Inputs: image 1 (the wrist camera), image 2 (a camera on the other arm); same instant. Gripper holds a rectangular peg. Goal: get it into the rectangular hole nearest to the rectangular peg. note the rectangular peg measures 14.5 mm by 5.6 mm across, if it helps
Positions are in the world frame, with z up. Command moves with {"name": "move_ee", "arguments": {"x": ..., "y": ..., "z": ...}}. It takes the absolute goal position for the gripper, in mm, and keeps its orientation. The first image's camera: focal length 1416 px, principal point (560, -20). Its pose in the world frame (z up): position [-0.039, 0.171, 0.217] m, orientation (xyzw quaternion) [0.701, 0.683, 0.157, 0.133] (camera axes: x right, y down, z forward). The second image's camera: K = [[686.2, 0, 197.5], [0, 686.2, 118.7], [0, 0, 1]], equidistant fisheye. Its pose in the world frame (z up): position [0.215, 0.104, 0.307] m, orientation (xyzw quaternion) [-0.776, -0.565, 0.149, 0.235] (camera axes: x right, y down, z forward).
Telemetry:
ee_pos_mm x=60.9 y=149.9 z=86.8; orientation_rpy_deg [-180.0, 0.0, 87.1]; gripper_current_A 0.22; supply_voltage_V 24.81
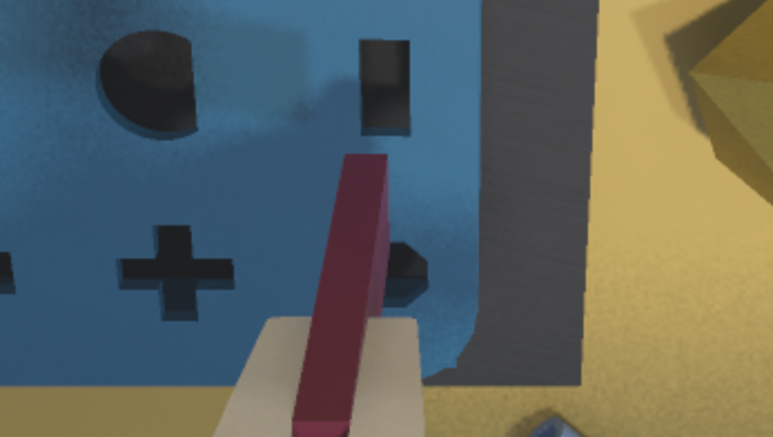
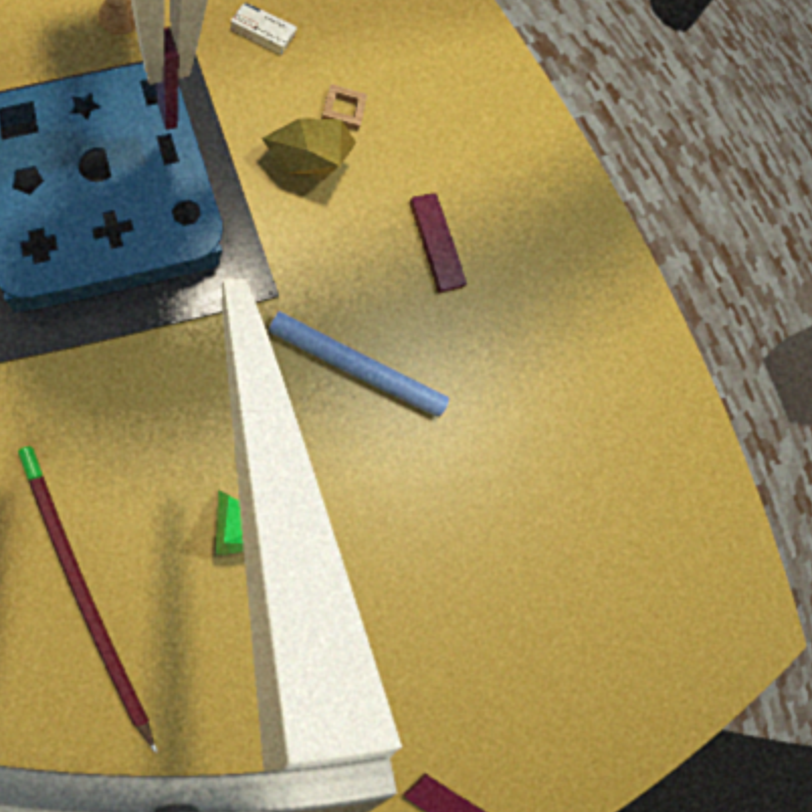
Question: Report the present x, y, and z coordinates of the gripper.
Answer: x=60.9 y=149.9 z=86.8
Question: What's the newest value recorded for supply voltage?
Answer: 24.81 V
